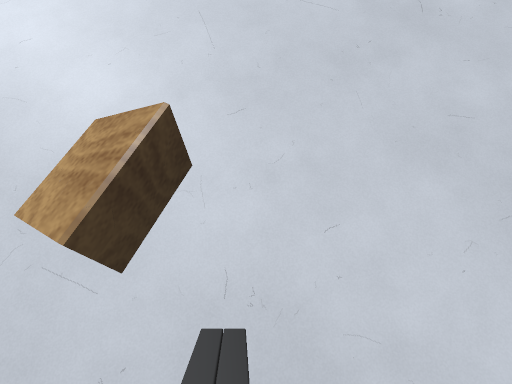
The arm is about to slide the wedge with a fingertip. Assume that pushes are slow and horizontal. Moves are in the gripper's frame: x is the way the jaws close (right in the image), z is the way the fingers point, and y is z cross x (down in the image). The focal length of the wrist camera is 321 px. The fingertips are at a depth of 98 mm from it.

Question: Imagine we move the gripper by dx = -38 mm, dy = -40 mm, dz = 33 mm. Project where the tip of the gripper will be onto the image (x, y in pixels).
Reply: (127, 201)

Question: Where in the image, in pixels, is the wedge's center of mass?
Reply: (108, 182)

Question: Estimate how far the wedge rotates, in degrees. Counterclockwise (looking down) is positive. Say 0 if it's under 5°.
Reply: 0

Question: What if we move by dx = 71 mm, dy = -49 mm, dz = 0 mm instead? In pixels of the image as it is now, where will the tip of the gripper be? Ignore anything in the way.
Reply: (490, 203)
